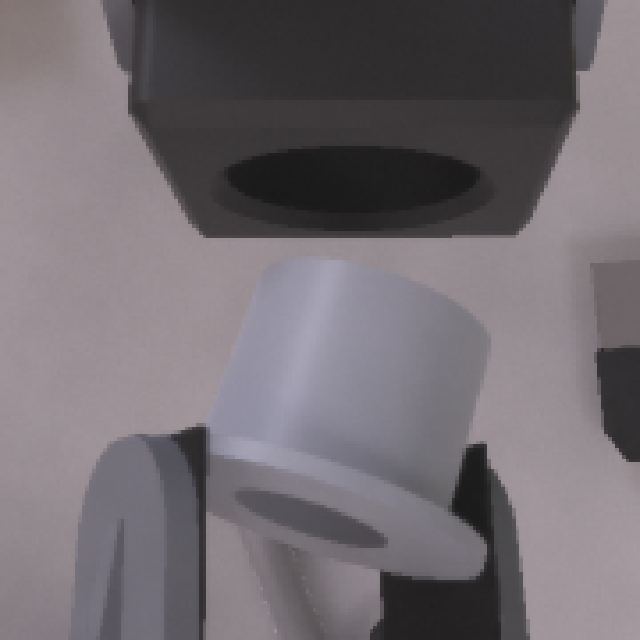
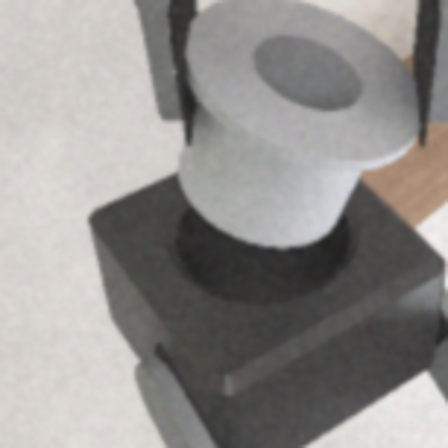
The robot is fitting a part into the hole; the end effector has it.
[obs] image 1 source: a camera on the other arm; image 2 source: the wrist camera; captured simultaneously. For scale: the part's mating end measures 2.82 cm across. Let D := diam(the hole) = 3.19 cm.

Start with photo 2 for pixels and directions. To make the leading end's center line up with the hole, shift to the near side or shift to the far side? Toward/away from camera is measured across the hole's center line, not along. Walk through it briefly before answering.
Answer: Photo 2: leading end at (260,182), hole at (263,226)
Photo 1: leading end at (374,316), hole at (352,193)
Let g be the gap along the axis, d the offset away from photo 2's camera, and s the offset to the right in photo 2
s ≈ 0.0 mm
In photo 2 it looks 7.4 mm out along the axis: 0.68 g + 0.73 d = 7.4
In photo 1 it looks 14.3 mm out along the axis: 0.96 g + 0.26 d - 0.14 s = 14.3
Solving: g = 16.3 mm, d = -5.0 mm
Answer: far side
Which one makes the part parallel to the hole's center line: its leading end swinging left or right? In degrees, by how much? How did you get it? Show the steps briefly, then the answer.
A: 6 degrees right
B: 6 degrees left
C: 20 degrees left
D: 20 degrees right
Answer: Leading end at (260,182)
20 mm back along its center line: (299,92)
If it were straight, that would be at (255,88)
The difference has a component of 43.6 px right
At about 6.53 px/mm, that's 43.6 / 6.53 = 6.7 mm
Its rear end leans asin(6.7 / 20) = 20° that way, so its leading end points left
Answer: D
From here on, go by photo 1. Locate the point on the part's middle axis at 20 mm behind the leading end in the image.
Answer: (322,481)
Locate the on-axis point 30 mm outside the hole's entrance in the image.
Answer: (352,439)
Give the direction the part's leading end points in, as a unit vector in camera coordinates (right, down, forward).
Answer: [0.28, -0.83, 0.48]
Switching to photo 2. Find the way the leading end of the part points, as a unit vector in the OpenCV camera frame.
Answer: [-0.34, 0.70, 0.63]
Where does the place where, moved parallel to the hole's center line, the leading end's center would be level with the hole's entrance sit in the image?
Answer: (264,247)
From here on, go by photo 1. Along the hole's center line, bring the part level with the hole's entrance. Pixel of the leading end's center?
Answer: (373,182)
